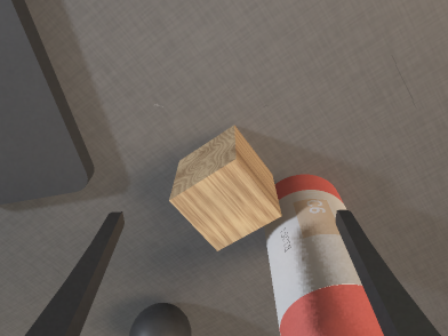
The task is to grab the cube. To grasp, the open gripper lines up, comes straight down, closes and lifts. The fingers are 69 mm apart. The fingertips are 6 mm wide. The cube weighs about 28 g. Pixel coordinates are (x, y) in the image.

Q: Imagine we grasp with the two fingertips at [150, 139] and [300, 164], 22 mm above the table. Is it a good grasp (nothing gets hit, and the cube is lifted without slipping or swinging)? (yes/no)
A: no
